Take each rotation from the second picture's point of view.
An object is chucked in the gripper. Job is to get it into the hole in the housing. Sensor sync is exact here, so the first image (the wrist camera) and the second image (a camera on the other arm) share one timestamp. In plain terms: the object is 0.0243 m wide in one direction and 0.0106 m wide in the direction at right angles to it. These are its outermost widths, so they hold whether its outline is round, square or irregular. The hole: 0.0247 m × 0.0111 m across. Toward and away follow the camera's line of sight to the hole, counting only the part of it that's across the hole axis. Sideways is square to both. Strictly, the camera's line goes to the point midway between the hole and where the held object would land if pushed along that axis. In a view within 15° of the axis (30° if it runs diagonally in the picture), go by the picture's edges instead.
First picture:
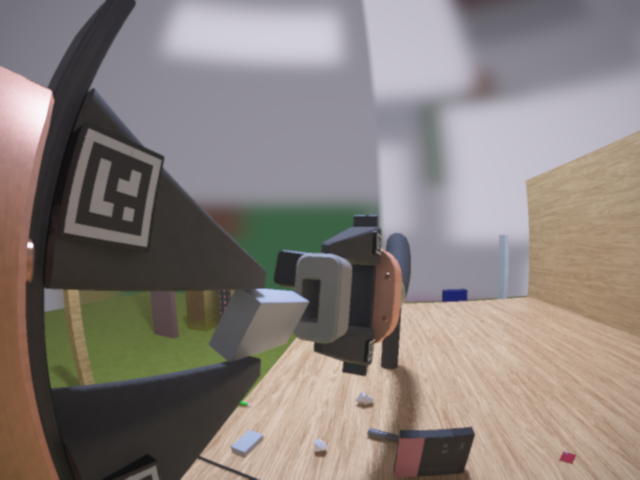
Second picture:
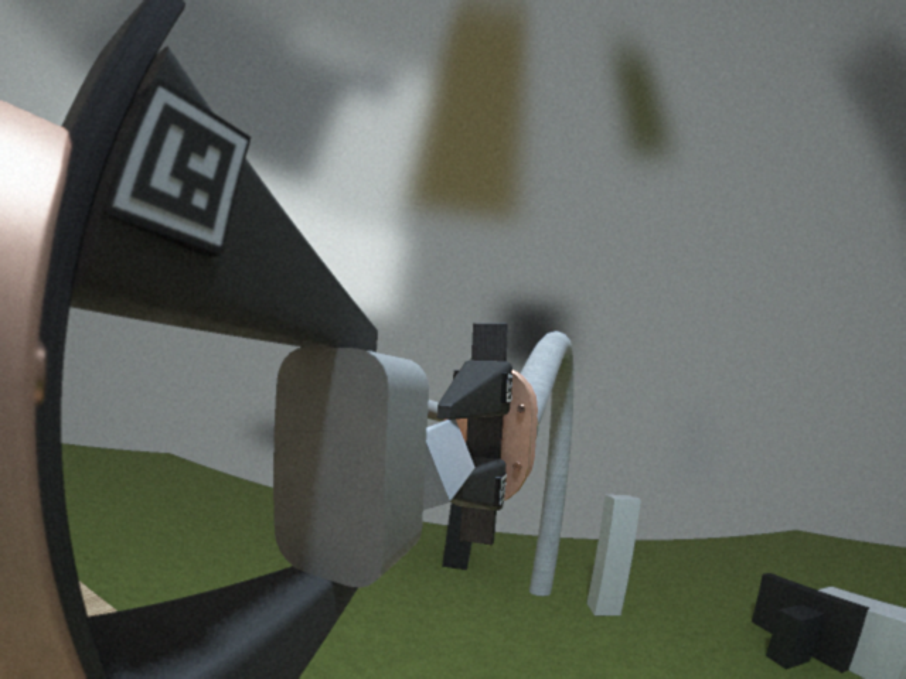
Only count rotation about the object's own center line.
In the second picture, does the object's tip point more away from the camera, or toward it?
Toward

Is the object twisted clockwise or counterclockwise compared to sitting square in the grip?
Counterclockwise

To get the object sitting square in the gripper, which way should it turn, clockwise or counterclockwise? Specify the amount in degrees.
Clockwise, 25°
